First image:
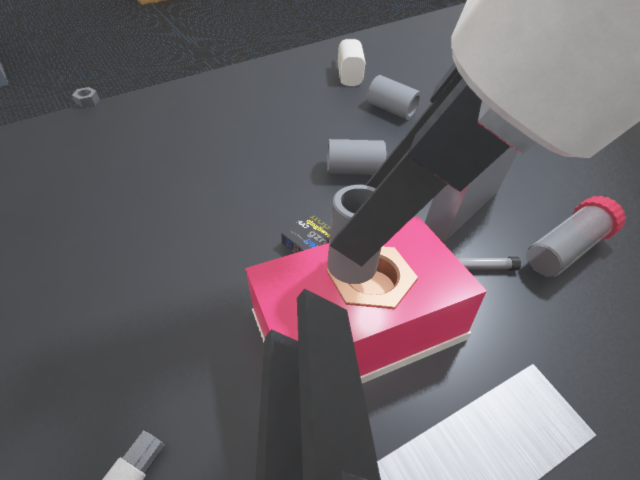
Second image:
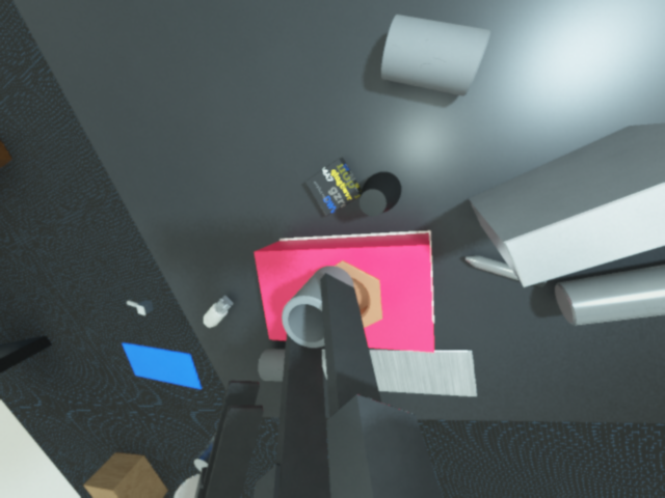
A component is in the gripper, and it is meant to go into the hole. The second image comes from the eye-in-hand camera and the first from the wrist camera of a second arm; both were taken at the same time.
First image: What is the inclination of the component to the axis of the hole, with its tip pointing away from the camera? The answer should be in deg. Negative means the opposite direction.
0
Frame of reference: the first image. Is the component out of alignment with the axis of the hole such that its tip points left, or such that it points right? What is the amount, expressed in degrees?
3° left
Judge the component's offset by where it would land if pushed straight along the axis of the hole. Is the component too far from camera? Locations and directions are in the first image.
Yes
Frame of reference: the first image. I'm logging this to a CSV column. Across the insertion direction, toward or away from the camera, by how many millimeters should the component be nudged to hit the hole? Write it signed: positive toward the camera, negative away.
3.9
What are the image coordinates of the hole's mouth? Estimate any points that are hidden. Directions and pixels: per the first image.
(371, 272)
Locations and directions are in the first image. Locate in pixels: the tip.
(352, 264)
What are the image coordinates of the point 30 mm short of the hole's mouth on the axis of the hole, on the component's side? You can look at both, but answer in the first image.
(376, 235)
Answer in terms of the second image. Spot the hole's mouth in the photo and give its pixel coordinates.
(346, 299)
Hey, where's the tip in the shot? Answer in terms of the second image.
(332, 286)
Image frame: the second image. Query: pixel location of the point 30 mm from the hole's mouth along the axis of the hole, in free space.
(332, 321)
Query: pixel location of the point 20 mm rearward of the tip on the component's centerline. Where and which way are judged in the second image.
(323, 299)
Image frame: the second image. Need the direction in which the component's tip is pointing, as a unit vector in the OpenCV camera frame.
[0.26, -0.27, 0.93]
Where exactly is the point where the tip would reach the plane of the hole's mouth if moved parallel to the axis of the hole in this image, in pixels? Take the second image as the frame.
(332, 285)
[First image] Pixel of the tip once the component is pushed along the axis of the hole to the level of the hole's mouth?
(351, 265)
